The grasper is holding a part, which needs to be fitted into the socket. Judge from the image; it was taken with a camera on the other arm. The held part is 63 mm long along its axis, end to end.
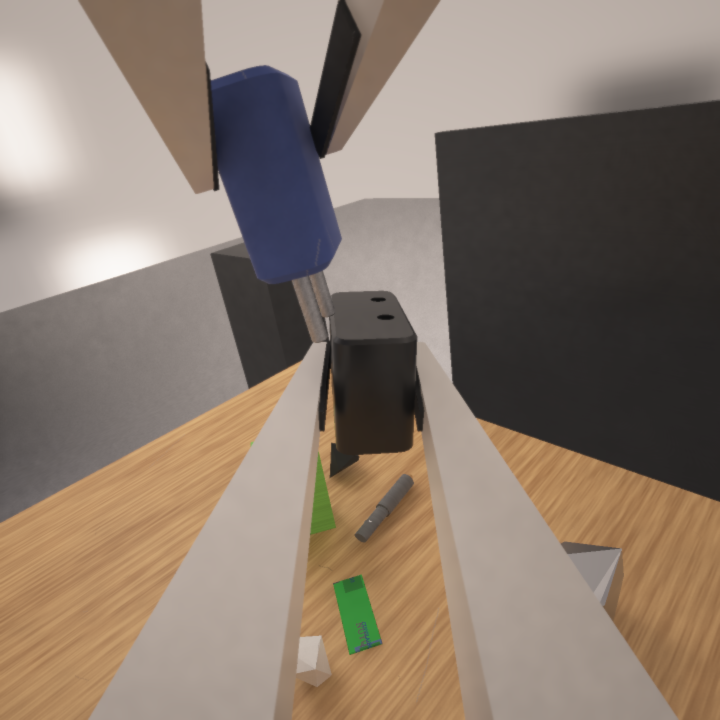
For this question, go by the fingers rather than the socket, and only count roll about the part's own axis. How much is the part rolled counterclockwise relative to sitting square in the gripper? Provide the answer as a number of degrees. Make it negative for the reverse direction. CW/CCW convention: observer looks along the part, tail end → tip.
-28
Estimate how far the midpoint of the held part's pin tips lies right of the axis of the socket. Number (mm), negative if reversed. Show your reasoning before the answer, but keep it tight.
Tip at (325, 326), socket at (381, 307)
Gap along the axis ≈ 0.9 mm
Pushed straight in, it lands at (325, 329)
Its miss has a component of 56.8 px left
Scale that way ≈ 3.29 px/mm
Offset = 56.8 / 3.29 = 17.3 mm
Answer: -17.3
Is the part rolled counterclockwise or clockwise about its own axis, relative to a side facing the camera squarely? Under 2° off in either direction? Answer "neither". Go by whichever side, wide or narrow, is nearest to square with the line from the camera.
clockwise
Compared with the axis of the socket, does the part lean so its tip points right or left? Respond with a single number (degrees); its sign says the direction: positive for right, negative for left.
14
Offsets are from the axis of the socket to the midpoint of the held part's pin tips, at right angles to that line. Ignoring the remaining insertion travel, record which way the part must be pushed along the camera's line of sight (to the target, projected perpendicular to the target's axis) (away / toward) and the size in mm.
Away, 20.0 mm
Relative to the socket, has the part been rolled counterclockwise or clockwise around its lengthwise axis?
clockwise
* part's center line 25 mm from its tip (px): (297, 241)
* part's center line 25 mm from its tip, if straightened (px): (321, 237)
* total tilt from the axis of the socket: 15°
